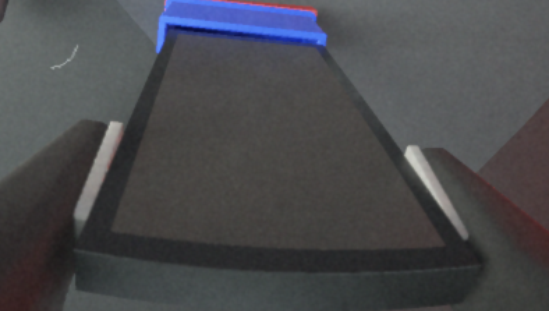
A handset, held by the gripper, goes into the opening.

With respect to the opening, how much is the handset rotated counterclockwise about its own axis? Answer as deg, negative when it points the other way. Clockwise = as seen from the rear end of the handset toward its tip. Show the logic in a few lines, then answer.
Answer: Across its tip, its midline runs from x=168, y=39 to x=321, y=54
Matched to the opening, that would run from x=168, y=39 to x=321, y=54
So it's rolled about 0°
Answer: 0
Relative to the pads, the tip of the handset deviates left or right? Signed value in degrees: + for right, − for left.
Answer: 0
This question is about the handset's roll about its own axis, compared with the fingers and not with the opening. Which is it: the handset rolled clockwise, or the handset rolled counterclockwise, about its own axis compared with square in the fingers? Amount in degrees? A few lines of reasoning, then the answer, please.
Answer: Across its tip, its midline runs from x=168, y=39 to x=321, y=54
Square in the fingers, that would run from x=168, y=39 to x=321, y=54
So it's rolled about 0°
Answer: 0 degrees
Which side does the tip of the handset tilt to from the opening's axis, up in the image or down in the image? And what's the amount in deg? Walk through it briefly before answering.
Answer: Tip at x=245, y=47
50 mm back along its center line: x=255, y=102
If it were straight, that would be at x=252, y=98
The difference has a component of 4.4 px down in the image
At about 3.84 px/mm, that's 4.4 / 3.84 = 1.1 mm
Its rear end leans asin(1.1 / 50) = 1° that way, so its tip points up in the image
Answer: 1 degree up
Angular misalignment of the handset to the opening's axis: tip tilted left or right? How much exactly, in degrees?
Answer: 1 degree left
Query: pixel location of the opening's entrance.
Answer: x=241, y=44
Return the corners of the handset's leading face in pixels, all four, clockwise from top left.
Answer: x=169, y=29, x=322, y=44, x=319, y=64, x=167, y=49
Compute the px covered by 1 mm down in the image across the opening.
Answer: 2.7
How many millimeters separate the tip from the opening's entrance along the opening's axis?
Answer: Can't tell exactly when looking along the axis: probably 0 to 13 mm. A look from the side would settle it.
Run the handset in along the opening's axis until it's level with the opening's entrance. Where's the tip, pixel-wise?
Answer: x=245, y=42
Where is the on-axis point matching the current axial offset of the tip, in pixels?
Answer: x=242, y=49
